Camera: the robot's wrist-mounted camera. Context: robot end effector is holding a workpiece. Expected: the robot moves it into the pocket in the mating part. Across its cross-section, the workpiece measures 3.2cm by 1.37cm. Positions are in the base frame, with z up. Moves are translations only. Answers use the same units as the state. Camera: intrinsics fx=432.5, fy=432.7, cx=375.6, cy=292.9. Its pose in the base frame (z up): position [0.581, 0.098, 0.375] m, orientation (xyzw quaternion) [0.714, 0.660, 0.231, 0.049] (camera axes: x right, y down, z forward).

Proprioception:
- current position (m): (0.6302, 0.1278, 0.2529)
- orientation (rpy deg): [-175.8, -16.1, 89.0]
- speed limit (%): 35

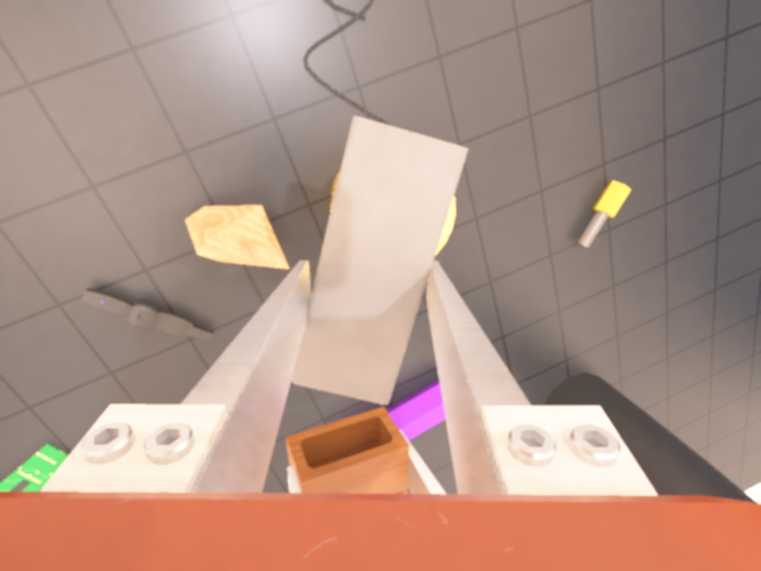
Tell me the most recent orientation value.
[-175.8, -16.1, 89.0]
